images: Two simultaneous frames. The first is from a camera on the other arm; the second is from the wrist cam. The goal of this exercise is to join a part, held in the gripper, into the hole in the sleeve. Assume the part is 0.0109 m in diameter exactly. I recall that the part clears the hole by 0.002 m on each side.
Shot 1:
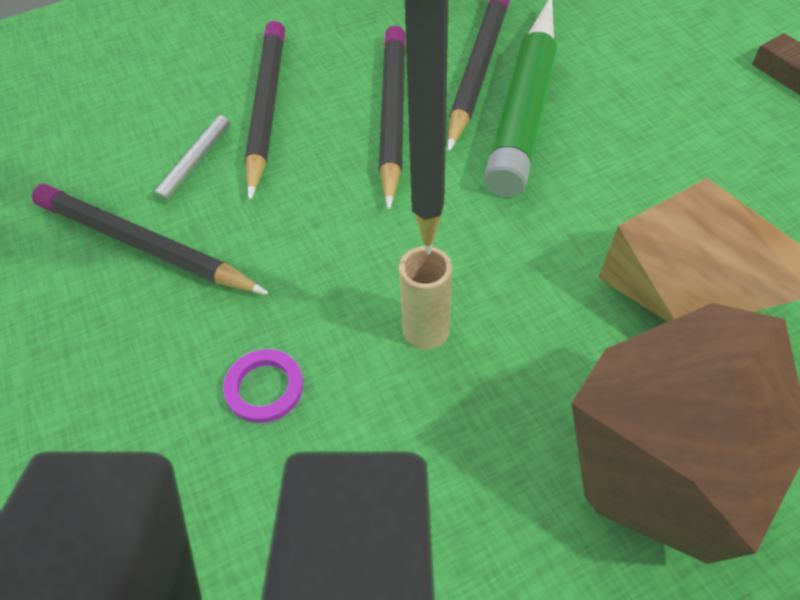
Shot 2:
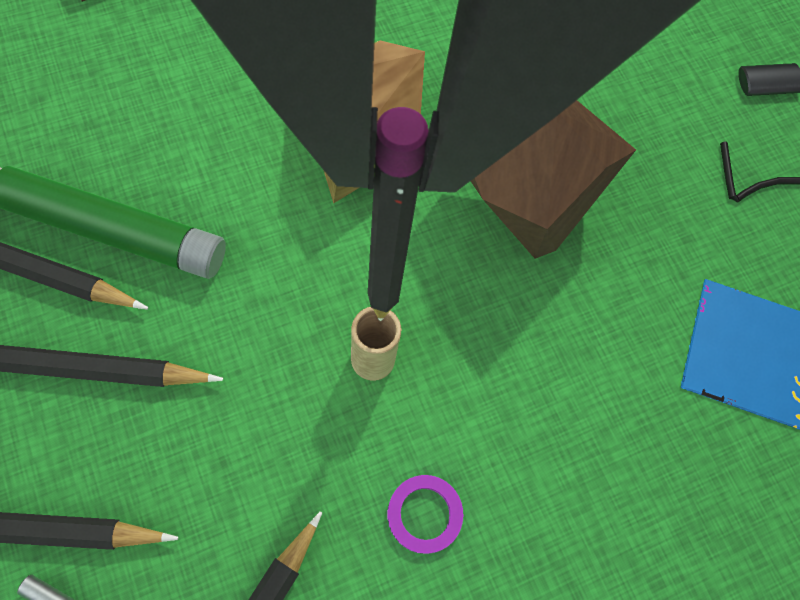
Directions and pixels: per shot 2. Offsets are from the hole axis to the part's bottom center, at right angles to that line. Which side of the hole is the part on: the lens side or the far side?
the far side
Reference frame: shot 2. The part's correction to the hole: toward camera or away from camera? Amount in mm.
Toward camera, 1.1 mm.
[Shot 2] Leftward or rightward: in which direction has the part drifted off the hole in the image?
Rightward
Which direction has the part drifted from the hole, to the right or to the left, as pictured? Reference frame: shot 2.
It has drifted to the right.
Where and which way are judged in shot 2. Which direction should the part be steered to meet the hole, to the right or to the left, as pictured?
It should be steered to the left.
